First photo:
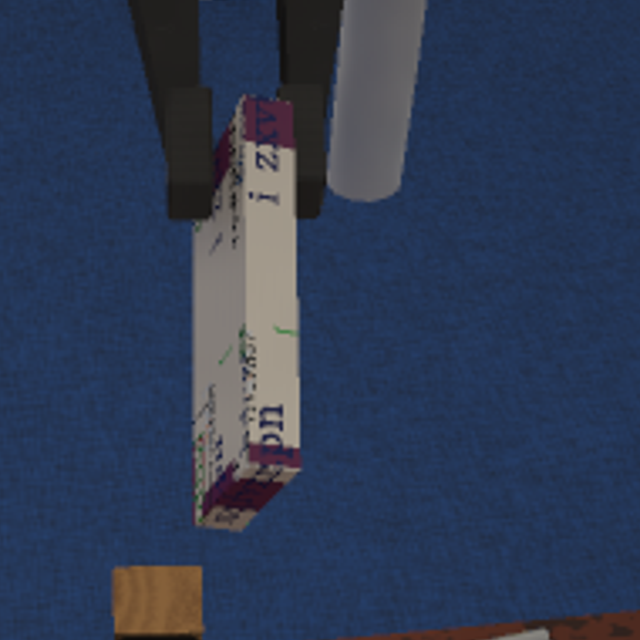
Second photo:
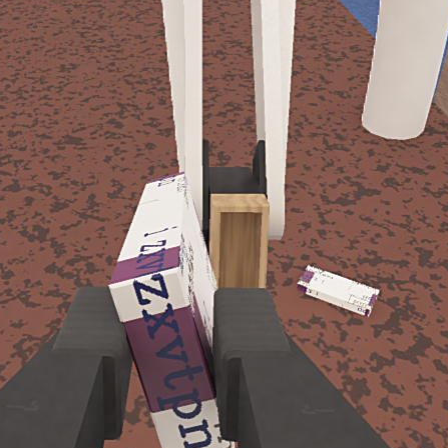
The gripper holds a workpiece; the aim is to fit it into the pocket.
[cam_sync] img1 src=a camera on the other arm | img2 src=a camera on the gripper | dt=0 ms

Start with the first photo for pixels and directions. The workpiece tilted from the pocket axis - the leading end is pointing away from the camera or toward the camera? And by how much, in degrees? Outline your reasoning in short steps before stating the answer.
Leading end at [244, 500]
50 mm back along its center line: [241, 185]
If it were straight, that would be at [234, 190]
The difference has a component of 4.5 px toward the camera
At about 4.21 px/mm, that's 4.5 / 4.21 = 1.1 mm
Its back end leans asin(1.1 / 50) = 1° that way, so its leading end points away from the camera
So: Away, 1°

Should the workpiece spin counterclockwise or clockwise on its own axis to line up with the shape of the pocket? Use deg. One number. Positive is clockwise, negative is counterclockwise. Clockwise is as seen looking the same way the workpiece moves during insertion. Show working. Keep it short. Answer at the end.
Across its leading end, its midline runs from [219, 497] to [269, 503]
Matched to the pocket, that would run from [218, 500] to [271, 500]
So it's rolled about 16° counterclockwise
So: +16

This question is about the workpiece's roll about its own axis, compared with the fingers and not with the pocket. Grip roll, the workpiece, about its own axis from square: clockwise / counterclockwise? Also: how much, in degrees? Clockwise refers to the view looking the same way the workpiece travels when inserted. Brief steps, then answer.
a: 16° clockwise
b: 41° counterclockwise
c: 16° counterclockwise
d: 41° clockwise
Across its leading end, its midline runs from [219, 497] to [269, 503]
Square in the fingers, that would run from [218, 500] to [271, 500]
So it's rolled about 16° counterclockwise
So: c

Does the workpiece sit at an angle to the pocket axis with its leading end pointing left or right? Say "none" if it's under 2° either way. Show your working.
Leading end at [244, 500]
50 mm back along its center line: [241, 185]
If it were straight, that would be at [234, 190]
The difference has a component of 6.3 px right
At about 6.71 px/mm, that's 6.3 / 6.71 = 0.9 mm
Its back end leans asin(0.9 / 50) = 1° that way, so its leading end points left
So: none

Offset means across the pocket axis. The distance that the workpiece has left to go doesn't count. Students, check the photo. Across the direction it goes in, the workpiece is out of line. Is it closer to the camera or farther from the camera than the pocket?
Closer

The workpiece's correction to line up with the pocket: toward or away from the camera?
Away
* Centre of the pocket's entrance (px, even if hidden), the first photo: [157, 598]
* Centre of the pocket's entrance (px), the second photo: [239, 267]
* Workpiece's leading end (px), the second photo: [182, 232]
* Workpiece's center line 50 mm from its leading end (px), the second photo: [176, 350]
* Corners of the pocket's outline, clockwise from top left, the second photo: [220, 212], [261, 212], [256, 319], [217, 319]
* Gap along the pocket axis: 10.6 mm
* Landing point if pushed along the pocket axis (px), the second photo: [182, 218]
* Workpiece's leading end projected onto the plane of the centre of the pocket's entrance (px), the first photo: [246, 571]

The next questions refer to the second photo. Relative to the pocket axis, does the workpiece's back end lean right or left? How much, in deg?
Left, 1°

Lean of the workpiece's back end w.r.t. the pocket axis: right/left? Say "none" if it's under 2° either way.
none
